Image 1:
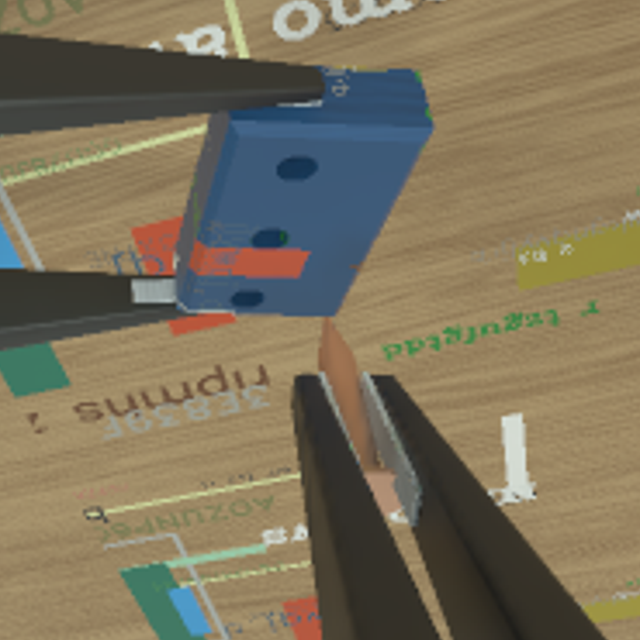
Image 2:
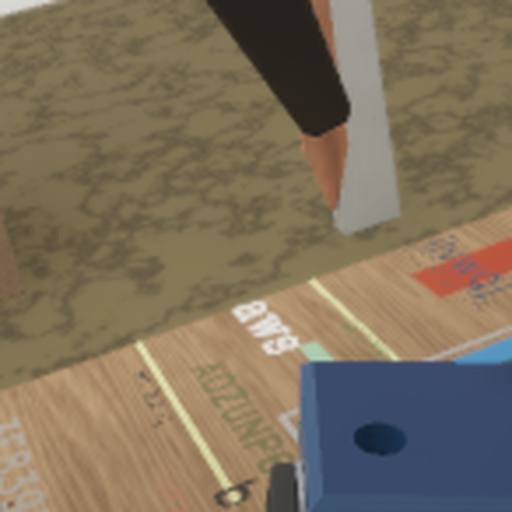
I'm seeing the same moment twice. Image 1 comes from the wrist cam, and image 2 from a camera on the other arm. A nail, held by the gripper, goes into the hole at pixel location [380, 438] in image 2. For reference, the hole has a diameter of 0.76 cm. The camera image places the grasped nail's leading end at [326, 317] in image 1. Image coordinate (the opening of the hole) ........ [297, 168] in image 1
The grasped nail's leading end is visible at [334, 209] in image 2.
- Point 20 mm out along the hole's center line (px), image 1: [311, 259]
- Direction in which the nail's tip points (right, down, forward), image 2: [0.17, 0.86, 0.48]
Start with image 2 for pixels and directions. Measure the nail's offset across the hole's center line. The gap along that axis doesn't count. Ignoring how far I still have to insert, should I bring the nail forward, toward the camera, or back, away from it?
I should bring it back.
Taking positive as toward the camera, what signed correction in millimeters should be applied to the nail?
-2.7 mm
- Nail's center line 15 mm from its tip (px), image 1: [343, 395]
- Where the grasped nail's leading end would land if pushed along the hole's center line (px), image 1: [297, 140]
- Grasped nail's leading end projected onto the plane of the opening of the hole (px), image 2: [323, 445]
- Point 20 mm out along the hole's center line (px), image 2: [389, 316]
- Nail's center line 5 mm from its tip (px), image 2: [329, 172]
